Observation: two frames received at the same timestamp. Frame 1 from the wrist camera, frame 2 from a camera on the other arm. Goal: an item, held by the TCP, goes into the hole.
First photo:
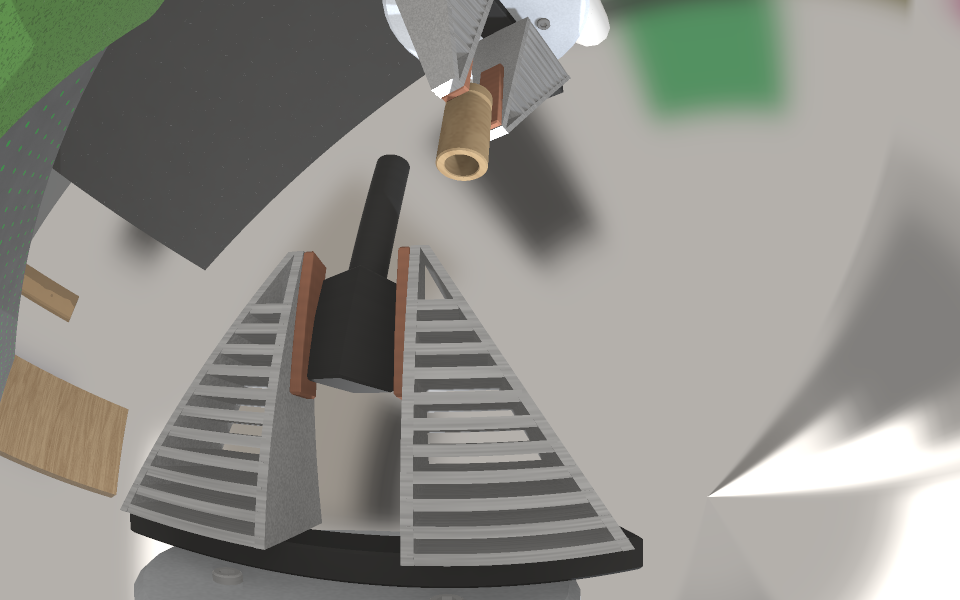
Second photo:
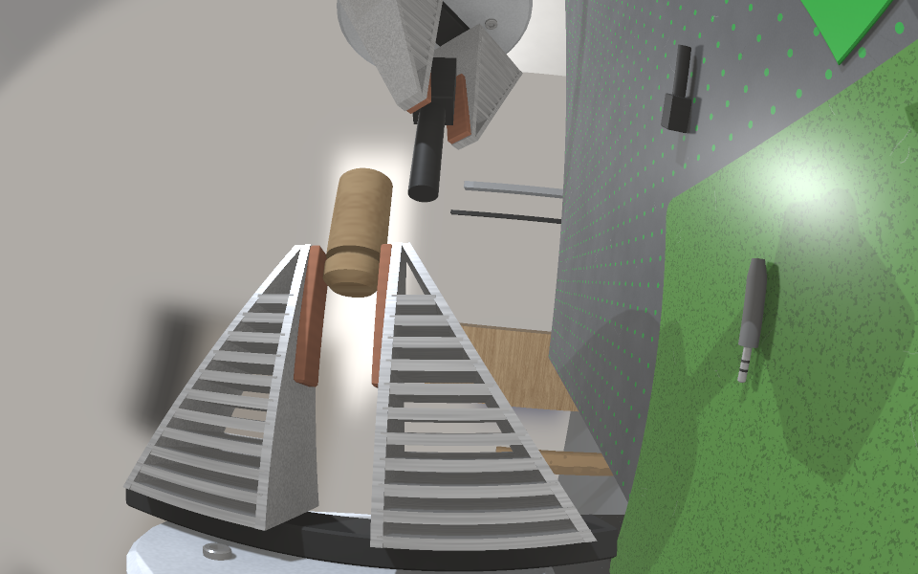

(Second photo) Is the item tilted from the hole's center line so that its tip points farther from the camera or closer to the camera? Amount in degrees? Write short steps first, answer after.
Tip at x=423, y=193
50 mm back along its center line: x=437, y=72
If it were straight, that would be at x=431, y=74
The difference has a component of 2.7 px closer to the camera
At about 2.31 px/mm, that's 2.7 / 2.31 = 1.2 mm
Its tail end leans asin(1.2 / 50) = 1° that way, so its tip points farther from the camera
Answer: farther, 1 degree
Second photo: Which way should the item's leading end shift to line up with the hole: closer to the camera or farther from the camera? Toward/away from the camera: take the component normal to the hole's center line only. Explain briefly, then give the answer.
The second photo: tip at x=423, y=193, hole at x=365, y=183
The first photo: tip at x=393, y=165, hole at x=461, y=166
Let g be the gap along the axis, d the offset away from the second photo's camera, and s the offset to the right in the second photo
s ≈ 14.1 mm
In the second photo it looks -0.5 mm out along the axis: 0.81 g - 0.58 d + 0.05 s = -0.5
In the first photo it looks 1.3 mm out along the axis: 0.78 g + 0.5 d - 0.38 s = 1.3
Solving: g = 3.8 mm, d = 7.4 mm
Answer: closer
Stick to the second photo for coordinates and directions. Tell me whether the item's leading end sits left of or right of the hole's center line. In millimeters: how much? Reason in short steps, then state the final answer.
Tip at x=423, y=193, hole at x=365, y=183
Gap along the axis ≈ 3.7 mm
Pushed straight in, it lands at x=422, y=206
Its miss has a component of 58.4 px right
Scale that way ≈ 4.13 px/mm
Offset = 58.4 / 4.13 = 14.1 mm
Answer: right, 14.1 mm
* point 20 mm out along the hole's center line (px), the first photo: x=453, y=238
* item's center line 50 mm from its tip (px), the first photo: x=347, y=382
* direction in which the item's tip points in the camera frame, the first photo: [0.08, -0.92, 0.39]
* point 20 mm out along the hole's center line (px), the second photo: x=376, y=123
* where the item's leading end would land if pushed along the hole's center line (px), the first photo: x=396, y=153
